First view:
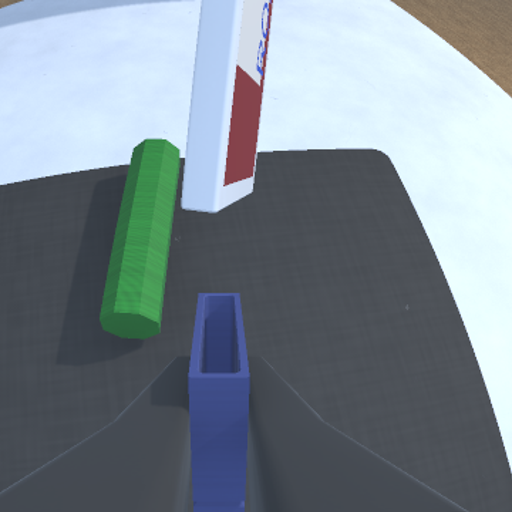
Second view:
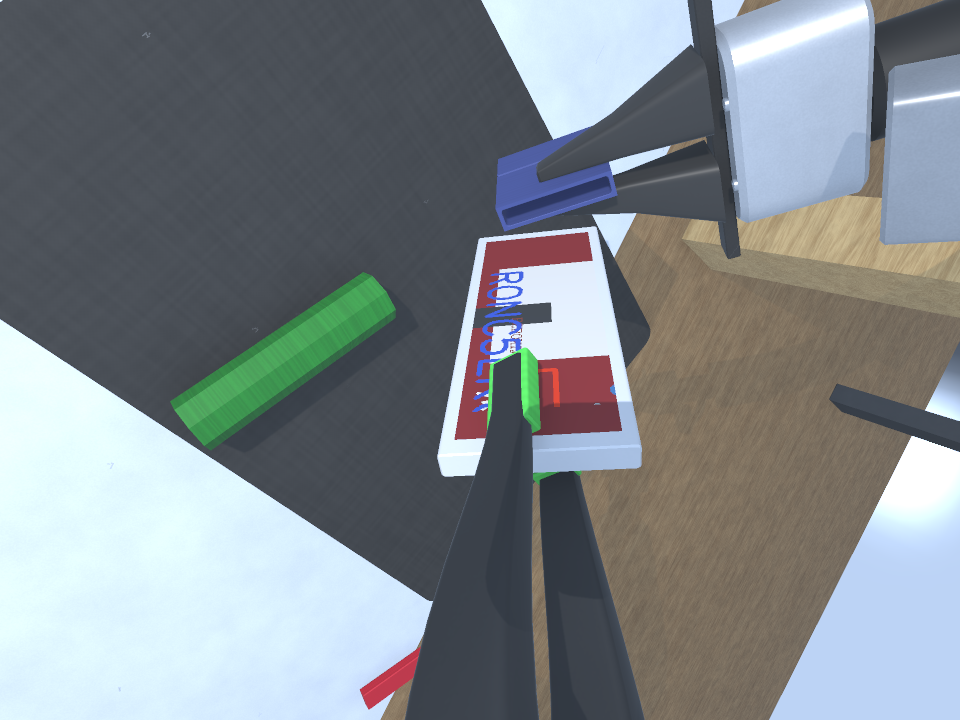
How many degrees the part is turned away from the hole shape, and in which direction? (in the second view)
12° clockwise
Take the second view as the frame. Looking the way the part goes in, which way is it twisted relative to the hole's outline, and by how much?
Clockwise, 12°
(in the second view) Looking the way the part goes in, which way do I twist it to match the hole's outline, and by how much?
Counterclockwise, 12°
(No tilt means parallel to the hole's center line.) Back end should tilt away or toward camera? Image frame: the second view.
away
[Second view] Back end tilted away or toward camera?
toward
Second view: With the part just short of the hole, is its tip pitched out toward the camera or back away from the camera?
Back away from the camera
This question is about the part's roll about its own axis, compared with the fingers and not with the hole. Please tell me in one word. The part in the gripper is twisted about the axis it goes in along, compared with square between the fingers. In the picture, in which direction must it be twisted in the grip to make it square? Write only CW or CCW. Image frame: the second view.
CCW
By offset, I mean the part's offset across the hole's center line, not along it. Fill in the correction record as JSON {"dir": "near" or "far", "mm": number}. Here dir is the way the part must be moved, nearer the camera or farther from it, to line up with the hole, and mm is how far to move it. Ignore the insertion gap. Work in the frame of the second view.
{"dir": "near", "mm": 1}
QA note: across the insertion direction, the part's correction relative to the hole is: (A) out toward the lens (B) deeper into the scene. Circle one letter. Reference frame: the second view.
A
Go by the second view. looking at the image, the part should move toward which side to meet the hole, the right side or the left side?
the right side
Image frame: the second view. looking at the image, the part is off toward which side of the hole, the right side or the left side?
the left side
